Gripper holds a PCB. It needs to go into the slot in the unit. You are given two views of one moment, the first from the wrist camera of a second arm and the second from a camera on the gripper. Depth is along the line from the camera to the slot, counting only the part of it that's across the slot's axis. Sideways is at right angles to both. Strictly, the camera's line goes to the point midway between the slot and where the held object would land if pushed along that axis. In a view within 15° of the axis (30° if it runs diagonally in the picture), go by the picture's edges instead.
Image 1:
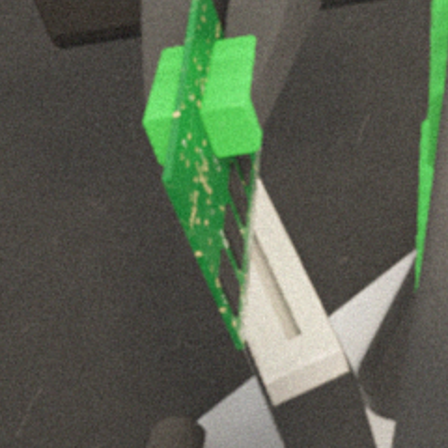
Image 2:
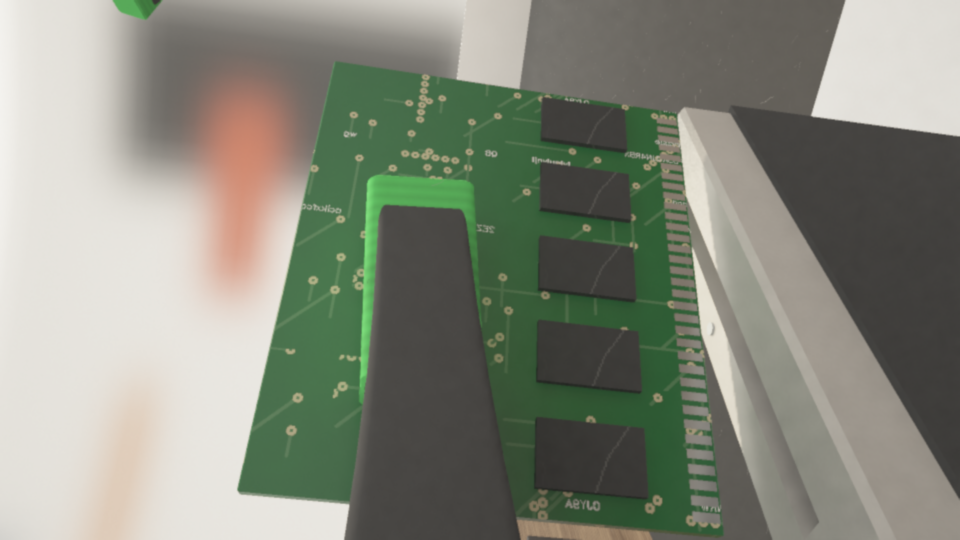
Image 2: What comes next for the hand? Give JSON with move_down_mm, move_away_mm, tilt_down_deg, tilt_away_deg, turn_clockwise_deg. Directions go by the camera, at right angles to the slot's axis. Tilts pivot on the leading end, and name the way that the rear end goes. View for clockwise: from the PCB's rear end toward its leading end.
{"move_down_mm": 1.8, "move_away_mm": -2.1, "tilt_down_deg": 1, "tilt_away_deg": 1, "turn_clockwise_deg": -21}
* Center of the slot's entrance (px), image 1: x=250, y=239
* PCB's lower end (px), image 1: x=250, y=237
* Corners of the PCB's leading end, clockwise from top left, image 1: x=255, y=146, x=260, y=145, x=244, y=344, x=238, y=345
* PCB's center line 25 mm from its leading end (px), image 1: x=224, y=171
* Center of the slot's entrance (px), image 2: x=722, y=306
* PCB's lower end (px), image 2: x=695, y=291
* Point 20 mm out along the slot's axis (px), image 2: x=591, y=291
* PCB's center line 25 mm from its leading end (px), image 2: x=532, y=270
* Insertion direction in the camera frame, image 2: [0.99, 0.11, 0.09]
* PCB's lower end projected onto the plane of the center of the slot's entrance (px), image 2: x=718, y=293
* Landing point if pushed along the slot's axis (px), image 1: x=253, y=246
